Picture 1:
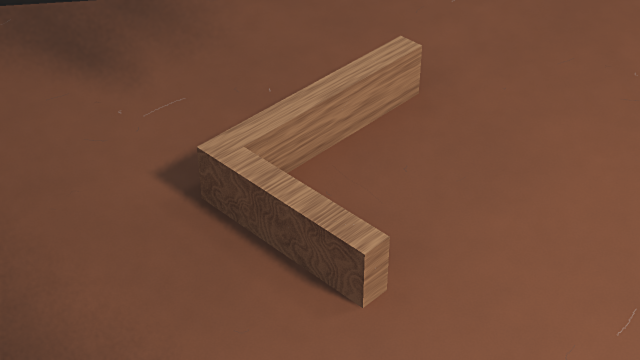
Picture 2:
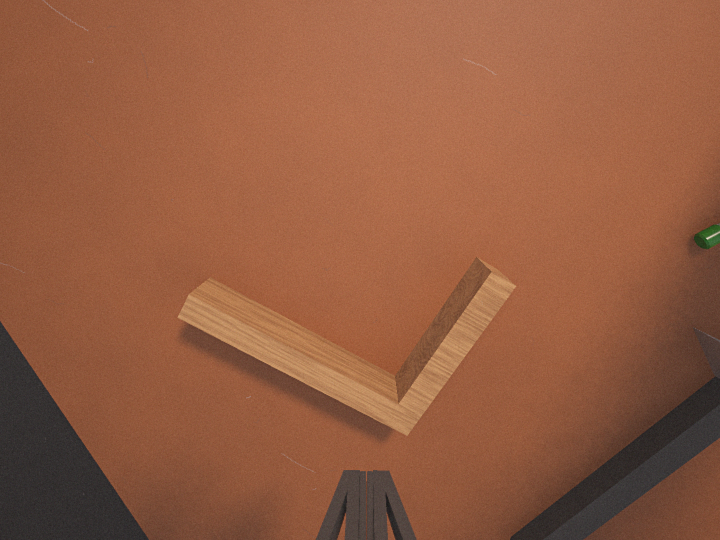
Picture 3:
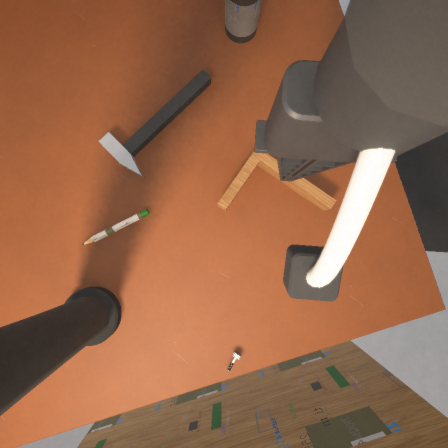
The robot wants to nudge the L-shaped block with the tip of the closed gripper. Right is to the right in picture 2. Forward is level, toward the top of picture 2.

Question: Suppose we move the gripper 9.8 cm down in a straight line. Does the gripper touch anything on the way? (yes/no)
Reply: no
